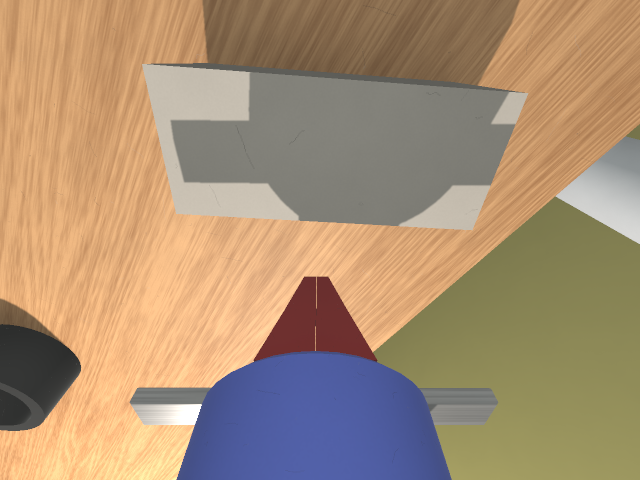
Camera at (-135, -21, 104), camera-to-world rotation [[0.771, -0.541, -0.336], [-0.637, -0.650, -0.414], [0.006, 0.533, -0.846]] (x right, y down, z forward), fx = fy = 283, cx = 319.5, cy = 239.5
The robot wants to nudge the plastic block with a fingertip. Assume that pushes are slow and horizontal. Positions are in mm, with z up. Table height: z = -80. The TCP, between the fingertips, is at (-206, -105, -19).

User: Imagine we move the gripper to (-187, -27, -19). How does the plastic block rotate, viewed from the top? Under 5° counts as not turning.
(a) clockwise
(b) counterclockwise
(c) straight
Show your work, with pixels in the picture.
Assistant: The push goes from (316, 286) to (236, 162).
In the picture, it goes mostly up.
The center of mass is at (330, 140). Projected to the push's height, it's at (332, 155).
The push's line passes left of the center of mass.
Pushing up, left of the center of mass, turns it clockwise.
Answer: a

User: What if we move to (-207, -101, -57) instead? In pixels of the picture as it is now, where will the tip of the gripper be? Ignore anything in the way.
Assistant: (312, 247)

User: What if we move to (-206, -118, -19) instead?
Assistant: (330, 299)
